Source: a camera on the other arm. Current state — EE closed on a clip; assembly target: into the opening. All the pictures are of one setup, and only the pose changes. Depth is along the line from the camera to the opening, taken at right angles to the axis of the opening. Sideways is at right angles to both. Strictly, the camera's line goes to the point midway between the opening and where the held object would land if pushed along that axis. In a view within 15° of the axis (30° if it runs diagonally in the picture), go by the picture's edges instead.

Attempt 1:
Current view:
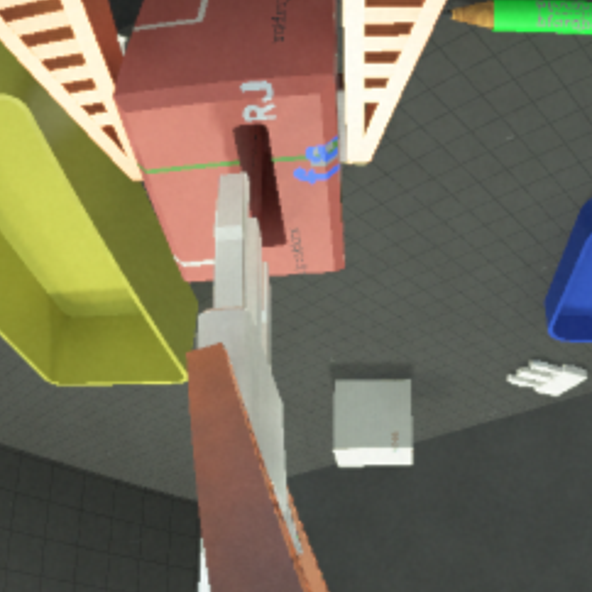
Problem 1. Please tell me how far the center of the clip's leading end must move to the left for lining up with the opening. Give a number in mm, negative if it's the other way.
-2.5

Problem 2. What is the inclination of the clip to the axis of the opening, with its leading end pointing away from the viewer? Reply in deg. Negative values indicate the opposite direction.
-1

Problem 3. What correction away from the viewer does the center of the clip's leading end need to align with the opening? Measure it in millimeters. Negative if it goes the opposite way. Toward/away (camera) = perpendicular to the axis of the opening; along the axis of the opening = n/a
-2.2

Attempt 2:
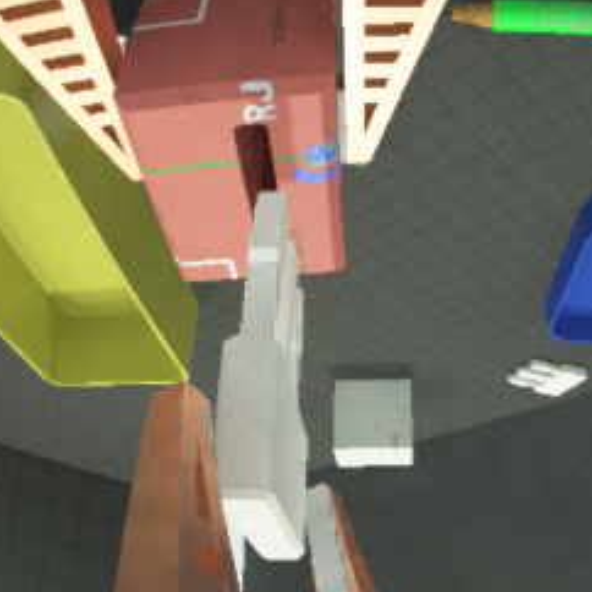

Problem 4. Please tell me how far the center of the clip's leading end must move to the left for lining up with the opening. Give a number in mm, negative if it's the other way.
4.2

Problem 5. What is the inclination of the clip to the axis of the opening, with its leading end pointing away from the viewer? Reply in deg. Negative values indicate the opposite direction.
0

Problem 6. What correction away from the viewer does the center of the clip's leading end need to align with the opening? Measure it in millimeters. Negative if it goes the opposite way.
1.7

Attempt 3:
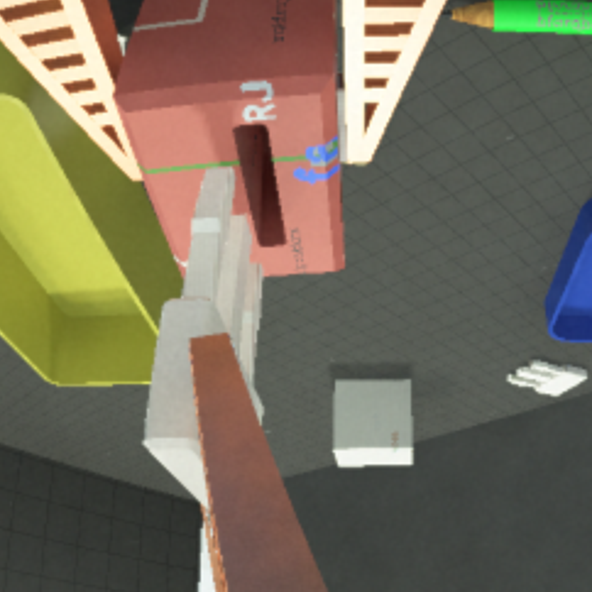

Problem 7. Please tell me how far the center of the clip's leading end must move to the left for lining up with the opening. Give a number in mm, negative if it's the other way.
-4.3

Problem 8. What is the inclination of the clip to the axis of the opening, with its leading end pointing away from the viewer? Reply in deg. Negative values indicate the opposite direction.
0

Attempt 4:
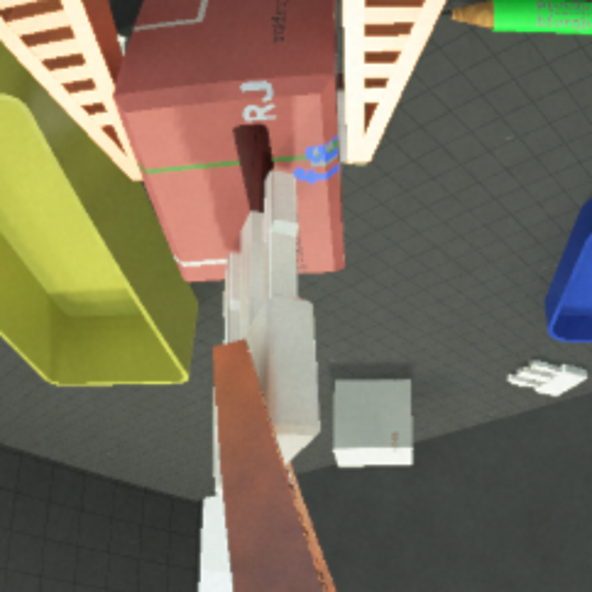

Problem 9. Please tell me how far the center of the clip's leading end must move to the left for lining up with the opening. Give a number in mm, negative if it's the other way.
-0.5

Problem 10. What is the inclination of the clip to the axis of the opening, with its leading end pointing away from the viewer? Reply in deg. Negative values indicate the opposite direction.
-2

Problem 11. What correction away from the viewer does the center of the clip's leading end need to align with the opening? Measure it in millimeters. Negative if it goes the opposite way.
-6.4

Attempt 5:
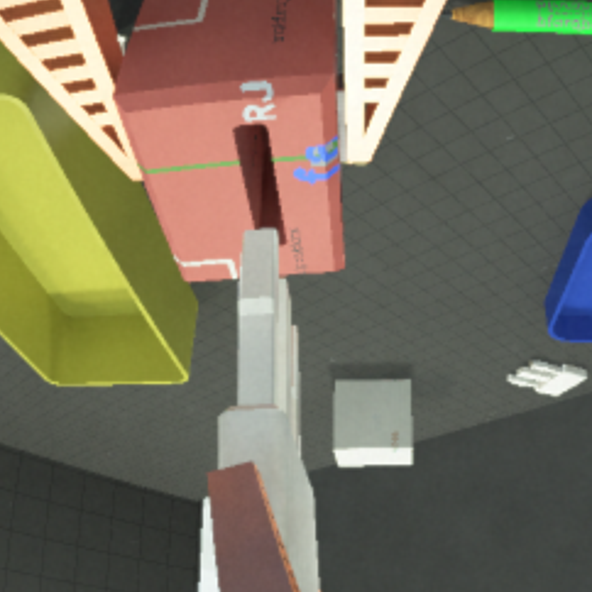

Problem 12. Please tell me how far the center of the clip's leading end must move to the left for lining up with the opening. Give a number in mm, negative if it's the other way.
2.6

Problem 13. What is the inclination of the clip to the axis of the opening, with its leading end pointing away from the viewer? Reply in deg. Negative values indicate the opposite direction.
0

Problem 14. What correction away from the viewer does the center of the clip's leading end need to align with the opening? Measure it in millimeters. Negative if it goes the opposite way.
7.9

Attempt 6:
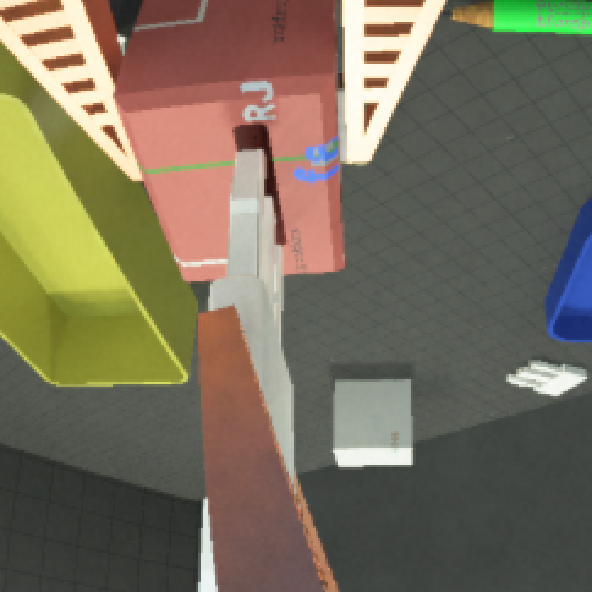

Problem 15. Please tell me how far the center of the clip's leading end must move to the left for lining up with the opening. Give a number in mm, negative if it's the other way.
0.0

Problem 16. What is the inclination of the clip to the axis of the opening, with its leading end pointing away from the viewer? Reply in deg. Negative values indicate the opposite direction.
0

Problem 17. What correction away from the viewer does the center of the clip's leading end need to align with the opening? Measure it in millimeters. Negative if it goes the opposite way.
0.0

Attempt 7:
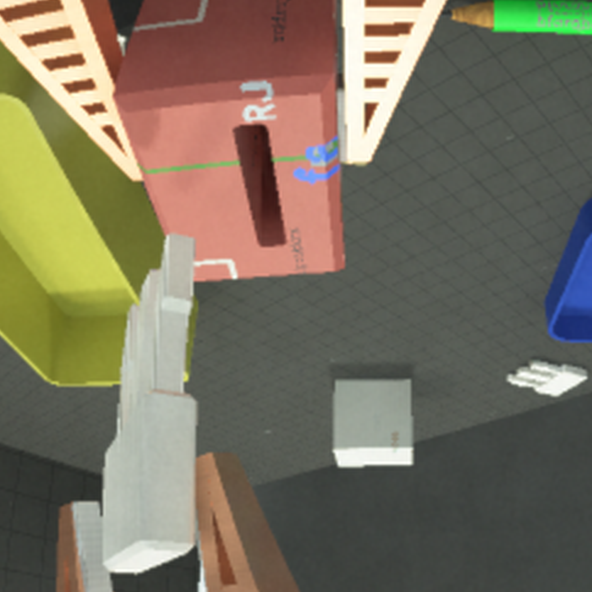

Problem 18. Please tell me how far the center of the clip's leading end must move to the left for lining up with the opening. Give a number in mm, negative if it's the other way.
-17.1

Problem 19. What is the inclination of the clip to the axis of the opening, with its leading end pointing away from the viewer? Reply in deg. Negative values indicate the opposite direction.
-4
